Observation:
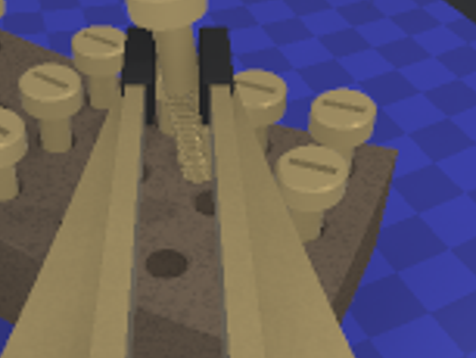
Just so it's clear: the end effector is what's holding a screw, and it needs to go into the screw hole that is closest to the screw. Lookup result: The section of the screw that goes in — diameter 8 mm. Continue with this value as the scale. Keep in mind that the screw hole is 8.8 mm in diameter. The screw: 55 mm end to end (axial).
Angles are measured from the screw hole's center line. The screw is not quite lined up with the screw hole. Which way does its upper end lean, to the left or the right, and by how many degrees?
To the left, 8.1°

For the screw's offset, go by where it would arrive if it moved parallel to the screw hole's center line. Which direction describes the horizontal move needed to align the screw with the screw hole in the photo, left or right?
Right
